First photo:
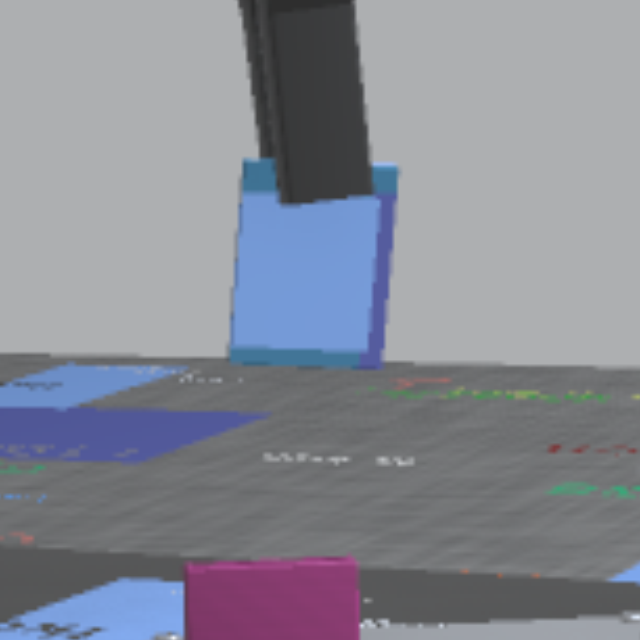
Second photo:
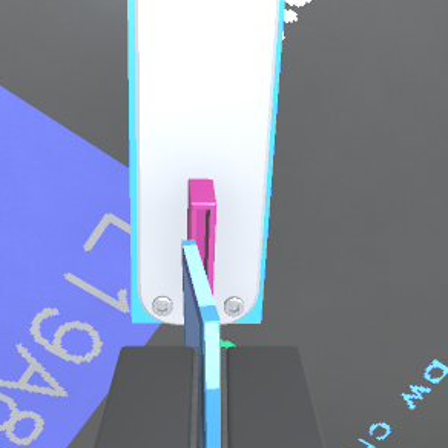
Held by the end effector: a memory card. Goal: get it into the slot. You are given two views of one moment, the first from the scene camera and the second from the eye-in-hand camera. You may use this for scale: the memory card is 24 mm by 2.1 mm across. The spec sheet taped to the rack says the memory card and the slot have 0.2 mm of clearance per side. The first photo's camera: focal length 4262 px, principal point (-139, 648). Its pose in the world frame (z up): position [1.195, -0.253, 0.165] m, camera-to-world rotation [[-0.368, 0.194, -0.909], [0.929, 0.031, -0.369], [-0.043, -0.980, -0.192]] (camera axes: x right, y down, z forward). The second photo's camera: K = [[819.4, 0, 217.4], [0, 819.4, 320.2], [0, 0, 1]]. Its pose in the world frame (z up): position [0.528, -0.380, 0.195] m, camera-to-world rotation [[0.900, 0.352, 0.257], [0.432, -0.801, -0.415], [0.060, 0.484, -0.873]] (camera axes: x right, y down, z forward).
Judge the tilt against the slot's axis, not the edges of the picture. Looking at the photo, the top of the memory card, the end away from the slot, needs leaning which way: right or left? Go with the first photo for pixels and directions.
left
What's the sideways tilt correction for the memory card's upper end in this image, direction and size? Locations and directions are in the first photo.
Left, 6°
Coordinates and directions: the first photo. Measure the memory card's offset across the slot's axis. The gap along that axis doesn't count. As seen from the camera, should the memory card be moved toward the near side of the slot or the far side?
near
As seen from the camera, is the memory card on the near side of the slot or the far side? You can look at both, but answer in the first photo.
far
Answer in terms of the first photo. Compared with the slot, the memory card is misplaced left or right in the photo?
Right
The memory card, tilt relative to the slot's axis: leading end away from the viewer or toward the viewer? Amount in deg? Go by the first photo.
3° away
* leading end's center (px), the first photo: (304, 366)
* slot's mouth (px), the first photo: (270, 561)
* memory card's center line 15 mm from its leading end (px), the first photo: (312, 271)
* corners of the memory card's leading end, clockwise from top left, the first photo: (227, 361), (379, 367), (382, 370), (229, 364)
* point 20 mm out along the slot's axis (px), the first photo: (266, 436)
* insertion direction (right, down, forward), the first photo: [0.04, 0.98, 0.19]
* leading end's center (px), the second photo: (189, 310)
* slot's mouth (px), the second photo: (201, 267)
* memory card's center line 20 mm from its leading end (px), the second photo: (203, 365)
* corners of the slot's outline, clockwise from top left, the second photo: (196, 209), (210, 209), (205, 321), (193, 321)
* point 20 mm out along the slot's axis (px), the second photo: (206, 315)
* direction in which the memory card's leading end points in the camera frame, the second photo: [-0.12, -0.40, 0.91]
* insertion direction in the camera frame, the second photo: [-0.06, -0.48, 0.87]
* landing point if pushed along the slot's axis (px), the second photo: (185, 236)
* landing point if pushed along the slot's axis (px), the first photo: (309, 556)
